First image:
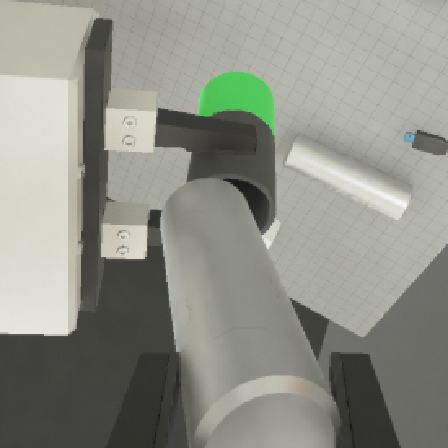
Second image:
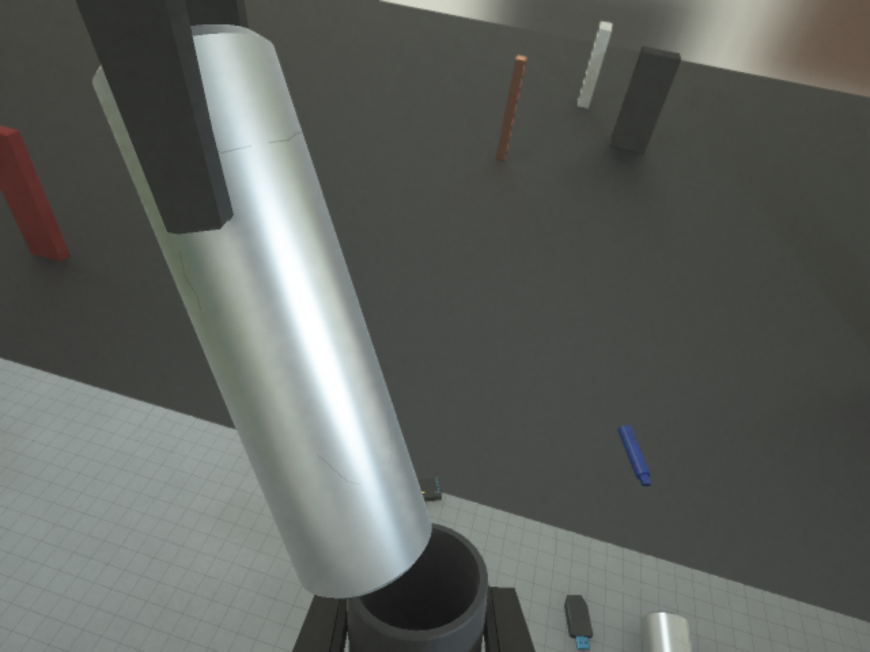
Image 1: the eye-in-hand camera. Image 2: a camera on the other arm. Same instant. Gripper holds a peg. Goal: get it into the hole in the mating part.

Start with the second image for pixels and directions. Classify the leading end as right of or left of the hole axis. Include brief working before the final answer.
Leading end at (368, 552), hole at (417, 573)
Gap along the axis ≈ 15.6 mm
Pushed straight in, it lands at (369, 604)
Its miss has a component of 48.0 px left
Scale that way ≈ 4.44 px/mm
Offset = 48.0 / 4.44 = 10.8 mm
Final answer: Left
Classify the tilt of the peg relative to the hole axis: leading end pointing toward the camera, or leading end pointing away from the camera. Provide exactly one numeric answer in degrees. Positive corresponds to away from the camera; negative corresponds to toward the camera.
-11
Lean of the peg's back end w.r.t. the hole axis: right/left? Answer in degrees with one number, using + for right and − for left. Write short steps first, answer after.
Leading end at (368, 552)
50 mm back along its center line: (284, 328)
If it were straight, that would be at (363, 334)
The difference has a component of 85.8 px left
At about 5.74 px/mm, that's 85.8 / 5.74 = 14.9 mm
Its back end leans asin(14.9 / 50) = 17° that way, so its leading end points right
Final answer: -17
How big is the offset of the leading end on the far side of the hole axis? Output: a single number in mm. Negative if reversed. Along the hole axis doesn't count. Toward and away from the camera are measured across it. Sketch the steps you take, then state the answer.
The second image: leading end at (368, 552), hole at (417, 573)
The first image: leading end at (204, 217), hole at (229, 211)
Let g be the gap along the axis, d the offset away from the second image's camera, and s the offset to the right in the second image
s ≈ -10.8 mm
In the second image it looks 3.7 mm out along the axis: 0.65 g + 0.76 d + 0.04 s = 3.7
In the first image it looks -7.9 mm across the axis (right is positive): 1.0 d - 0.01 s = -7.9
Solving: g = 15.7 mm, d = -8.0 mm
Final answer: -8.0
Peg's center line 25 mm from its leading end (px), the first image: (215, 255)
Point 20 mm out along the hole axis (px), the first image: (226, 253)
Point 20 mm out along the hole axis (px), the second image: (419, 507)
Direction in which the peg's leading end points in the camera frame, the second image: [0.28, 0.93, 0.25]
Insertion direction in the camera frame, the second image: [-0.04, 0.91, 0.42]
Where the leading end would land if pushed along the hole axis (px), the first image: (208, 185)
